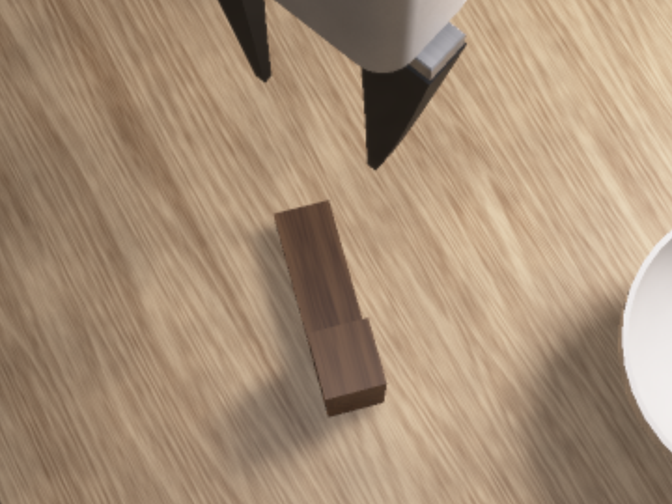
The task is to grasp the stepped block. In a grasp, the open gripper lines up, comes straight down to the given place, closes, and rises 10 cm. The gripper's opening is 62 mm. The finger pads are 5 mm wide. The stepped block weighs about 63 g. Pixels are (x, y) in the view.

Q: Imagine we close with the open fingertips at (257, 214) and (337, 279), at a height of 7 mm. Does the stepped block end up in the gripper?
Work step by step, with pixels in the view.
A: Way in: a finger hits the stepped block at (339, 272).
Answer: No.
